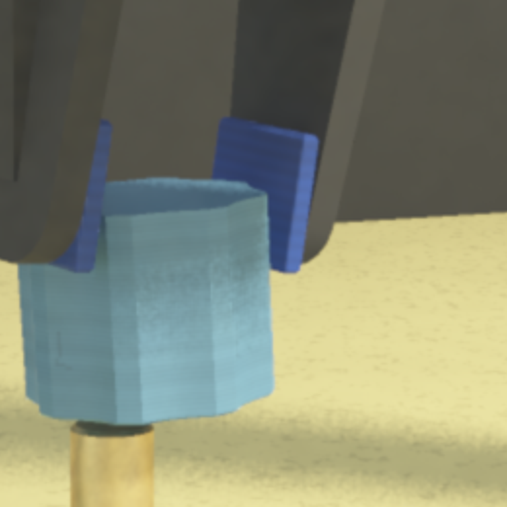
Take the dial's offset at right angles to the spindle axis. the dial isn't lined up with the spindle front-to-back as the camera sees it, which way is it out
back, away from the camera
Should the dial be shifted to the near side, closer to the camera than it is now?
Yes
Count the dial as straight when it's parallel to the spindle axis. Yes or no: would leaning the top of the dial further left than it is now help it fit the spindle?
no
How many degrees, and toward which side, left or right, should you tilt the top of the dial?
3 degrees, right
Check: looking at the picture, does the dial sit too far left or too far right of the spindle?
Too far right
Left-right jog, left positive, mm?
4 mm
